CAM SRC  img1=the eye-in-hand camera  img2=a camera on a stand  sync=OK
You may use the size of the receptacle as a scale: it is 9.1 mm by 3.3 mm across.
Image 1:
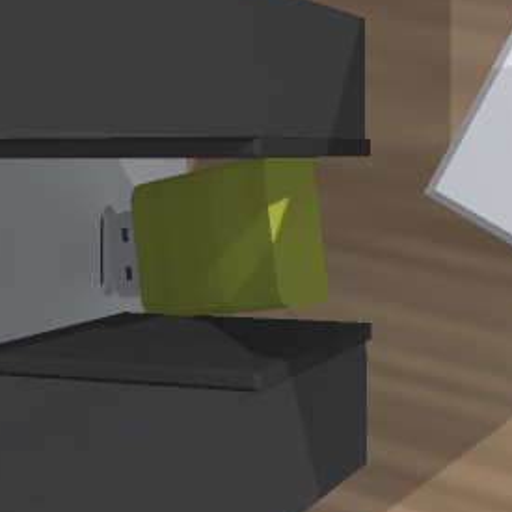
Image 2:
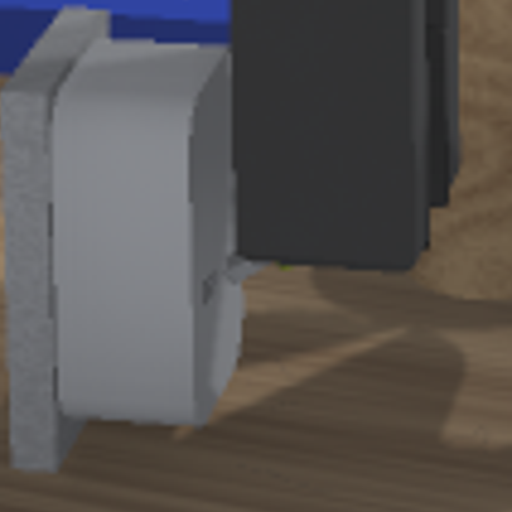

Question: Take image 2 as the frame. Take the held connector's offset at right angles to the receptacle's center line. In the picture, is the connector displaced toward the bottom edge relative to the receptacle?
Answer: No
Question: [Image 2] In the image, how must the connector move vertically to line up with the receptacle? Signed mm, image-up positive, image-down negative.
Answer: -2.4 mm
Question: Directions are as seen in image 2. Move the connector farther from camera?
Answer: Yes
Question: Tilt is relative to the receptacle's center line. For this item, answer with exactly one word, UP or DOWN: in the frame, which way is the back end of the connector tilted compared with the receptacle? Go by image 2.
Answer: UP
